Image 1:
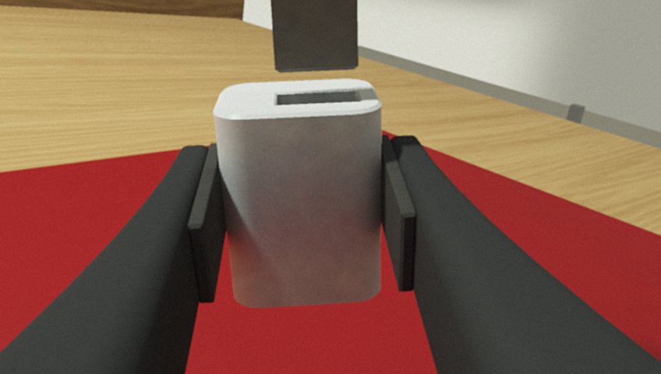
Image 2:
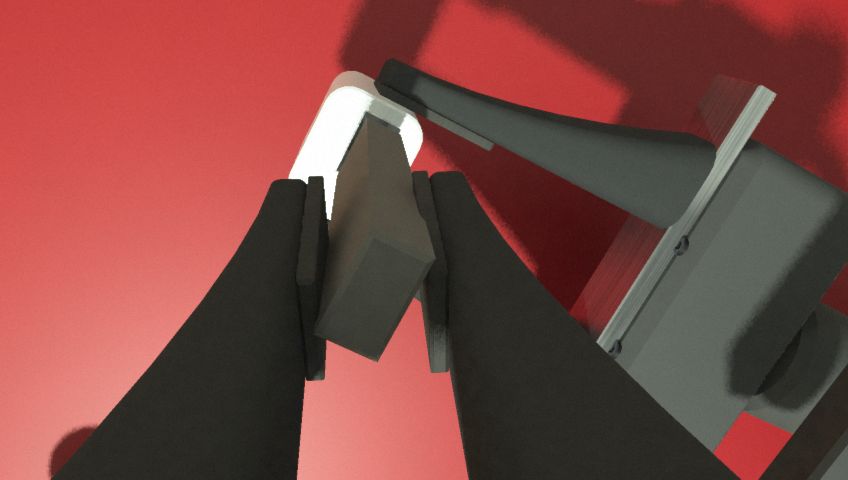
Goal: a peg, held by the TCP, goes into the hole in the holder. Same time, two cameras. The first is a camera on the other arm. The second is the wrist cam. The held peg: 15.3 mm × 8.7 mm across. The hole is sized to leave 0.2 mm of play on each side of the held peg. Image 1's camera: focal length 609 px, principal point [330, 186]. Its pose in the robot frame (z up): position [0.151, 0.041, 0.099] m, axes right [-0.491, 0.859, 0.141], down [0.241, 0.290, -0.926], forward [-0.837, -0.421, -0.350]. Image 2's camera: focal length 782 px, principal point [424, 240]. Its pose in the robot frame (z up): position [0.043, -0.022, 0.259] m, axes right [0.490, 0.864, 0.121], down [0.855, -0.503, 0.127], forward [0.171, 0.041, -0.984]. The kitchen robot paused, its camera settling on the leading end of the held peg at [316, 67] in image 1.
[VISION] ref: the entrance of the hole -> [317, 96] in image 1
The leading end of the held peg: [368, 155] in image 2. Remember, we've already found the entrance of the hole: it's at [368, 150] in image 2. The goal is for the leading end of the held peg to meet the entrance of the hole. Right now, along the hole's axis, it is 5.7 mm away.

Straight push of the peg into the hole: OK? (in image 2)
Yes. It's lined up and straight, so push it straight in.
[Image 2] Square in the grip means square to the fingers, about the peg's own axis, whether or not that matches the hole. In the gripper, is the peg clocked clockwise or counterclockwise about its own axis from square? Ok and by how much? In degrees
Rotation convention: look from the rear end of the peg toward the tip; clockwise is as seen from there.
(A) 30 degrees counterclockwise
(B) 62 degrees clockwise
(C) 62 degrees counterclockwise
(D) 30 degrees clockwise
D
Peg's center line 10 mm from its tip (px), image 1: [313, 12]
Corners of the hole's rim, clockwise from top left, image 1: [276, 92], [355, 88], [360, 101], [275, 105]
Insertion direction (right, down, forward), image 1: [0.03, 0.92, 0.40]
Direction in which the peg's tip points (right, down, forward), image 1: [0.03, 0.92, 0.40]
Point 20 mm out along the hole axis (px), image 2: [369, 168]
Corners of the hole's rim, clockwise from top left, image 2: [366, 111], [401, 129], [370, 188], [336, 170]
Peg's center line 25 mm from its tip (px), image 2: [369, 179]
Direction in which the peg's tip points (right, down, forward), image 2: [-0.07, -0.30, 0.95]
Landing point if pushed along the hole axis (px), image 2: [368, 150]
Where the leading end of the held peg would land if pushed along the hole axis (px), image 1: [317, 96]
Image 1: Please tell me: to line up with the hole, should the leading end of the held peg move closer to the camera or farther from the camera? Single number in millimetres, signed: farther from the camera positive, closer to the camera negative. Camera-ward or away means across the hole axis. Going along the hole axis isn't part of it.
0.0
